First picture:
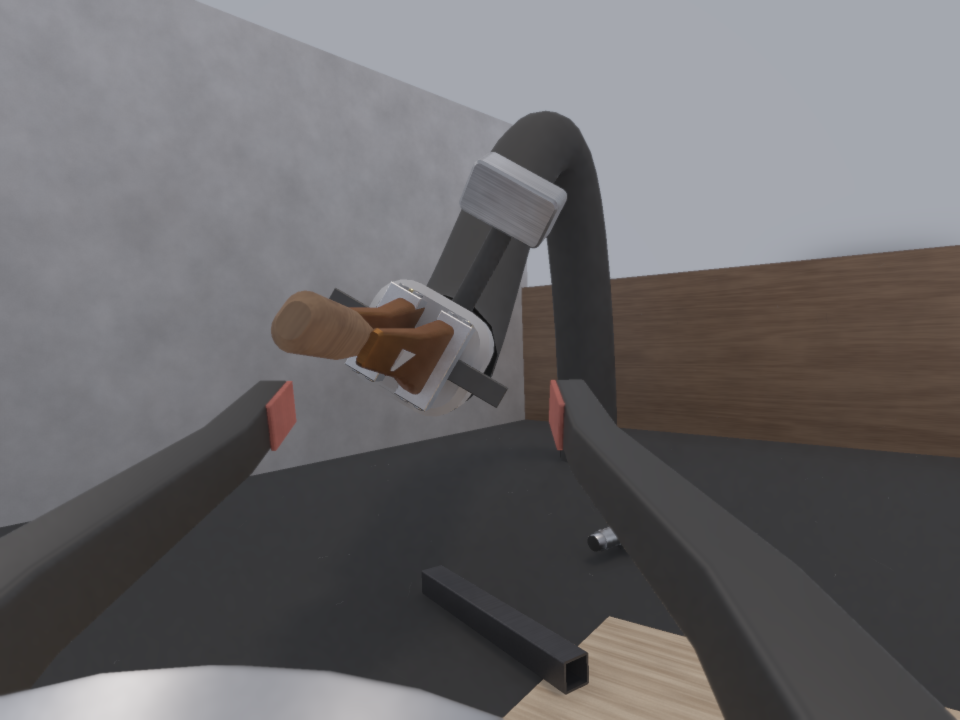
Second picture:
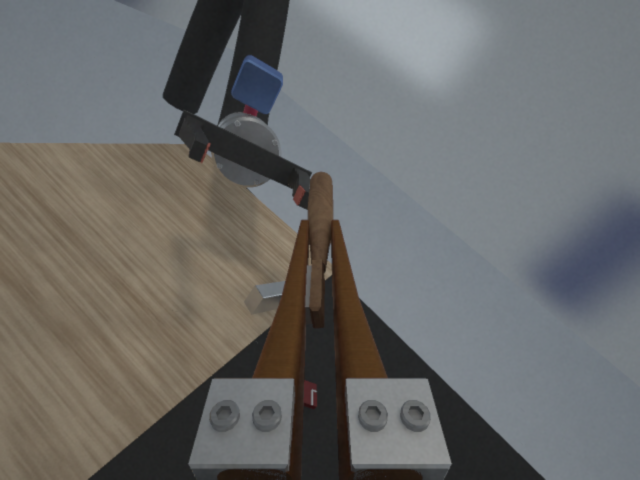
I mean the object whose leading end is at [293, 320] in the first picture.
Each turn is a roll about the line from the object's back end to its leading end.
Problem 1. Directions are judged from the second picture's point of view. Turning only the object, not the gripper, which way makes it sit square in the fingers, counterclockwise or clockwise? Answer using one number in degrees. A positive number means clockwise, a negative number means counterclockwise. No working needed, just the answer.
+6

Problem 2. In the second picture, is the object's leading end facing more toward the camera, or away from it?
Away
